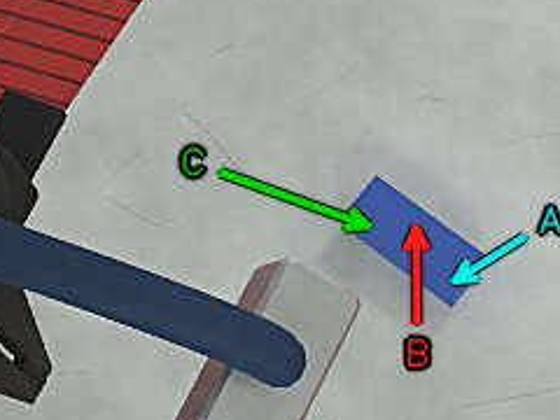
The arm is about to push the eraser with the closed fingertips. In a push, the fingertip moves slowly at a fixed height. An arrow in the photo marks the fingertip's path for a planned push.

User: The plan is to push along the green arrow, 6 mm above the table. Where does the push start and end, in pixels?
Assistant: From (222, 173) to (367, 225)

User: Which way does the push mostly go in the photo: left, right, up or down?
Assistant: right

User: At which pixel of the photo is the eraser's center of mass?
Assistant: (413, 241)

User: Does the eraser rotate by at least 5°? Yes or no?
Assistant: No
